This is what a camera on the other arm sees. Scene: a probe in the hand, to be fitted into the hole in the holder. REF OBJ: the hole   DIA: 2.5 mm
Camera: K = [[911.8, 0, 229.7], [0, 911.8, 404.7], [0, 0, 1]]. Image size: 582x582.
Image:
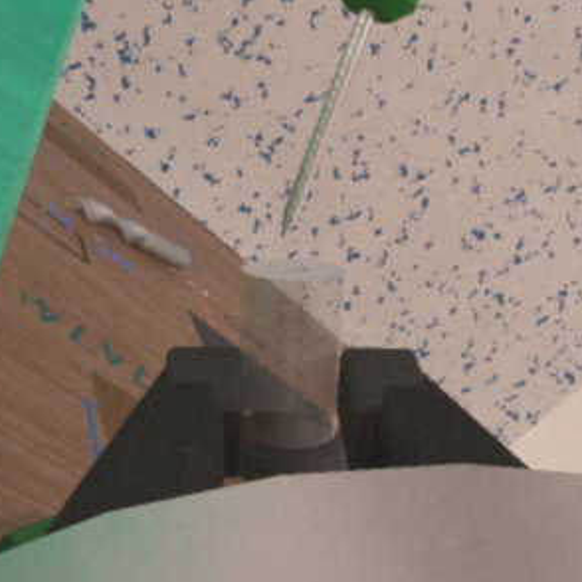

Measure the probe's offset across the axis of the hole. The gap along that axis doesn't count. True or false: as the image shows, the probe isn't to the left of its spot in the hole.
False
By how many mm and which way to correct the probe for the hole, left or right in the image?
2 mm right
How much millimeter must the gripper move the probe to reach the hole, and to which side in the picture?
2 mm to the right
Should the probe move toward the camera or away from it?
toward
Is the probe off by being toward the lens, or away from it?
Away from the lens, 5 mm.
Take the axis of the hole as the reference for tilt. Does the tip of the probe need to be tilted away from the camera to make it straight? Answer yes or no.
yes
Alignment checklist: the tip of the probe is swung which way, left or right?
left
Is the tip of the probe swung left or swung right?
It's swung left.
